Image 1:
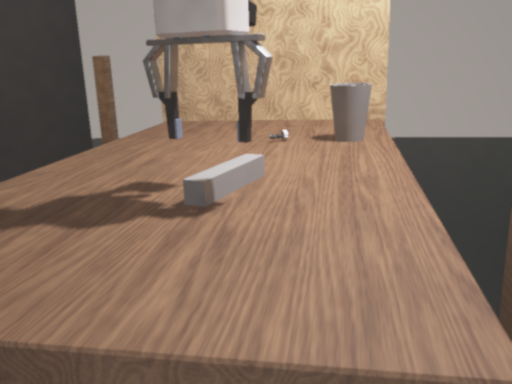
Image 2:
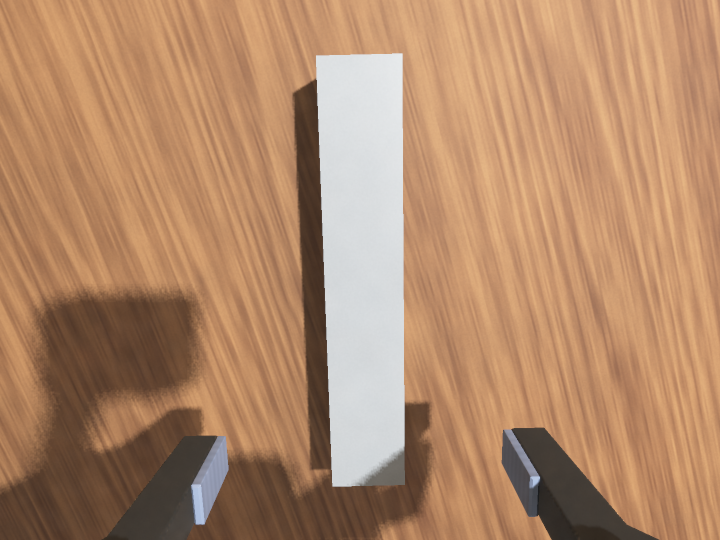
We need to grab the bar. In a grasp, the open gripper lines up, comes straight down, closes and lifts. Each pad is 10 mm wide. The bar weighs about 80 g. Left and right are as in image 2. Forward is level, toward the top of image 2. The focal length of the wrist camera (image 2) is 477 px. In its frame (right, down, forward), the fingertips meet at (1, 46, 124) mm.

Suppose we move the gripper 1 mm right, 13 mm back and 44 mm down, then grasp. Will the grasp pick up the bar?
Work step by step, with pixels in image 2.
Open fingertips: (265, 415) and (464, 410)
Their height above the table: 15 mm
Way in: clear.
The fingers overlap it by 10 mm from their tips.
Width at the pads: 24 mm
Once gripped, the pads press on it head-on.
Weight: about 80 g
Center of mass: (363, 280), 48 mm horizontally from the middle of where it's gripped
The pads can hold that.
Answer: Yes

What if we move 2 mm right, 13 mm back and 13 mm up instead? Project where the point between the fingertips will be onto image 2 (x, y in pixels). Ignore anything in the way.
(372, 528)

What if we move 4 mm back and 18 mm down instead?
(363, 426)

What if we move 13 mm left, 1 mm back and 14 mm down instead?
(317, 423)
